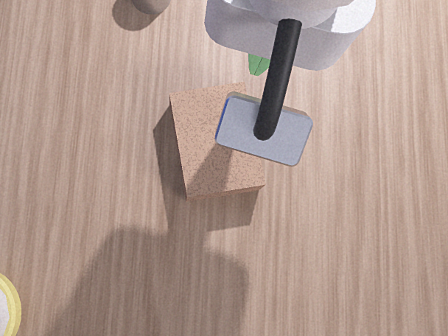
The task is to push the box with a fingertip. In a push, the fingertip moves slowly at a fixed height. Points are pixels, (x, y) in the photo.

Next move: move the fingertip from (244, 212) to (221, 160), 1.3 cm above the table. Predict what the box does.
It slides along with almost no turn.
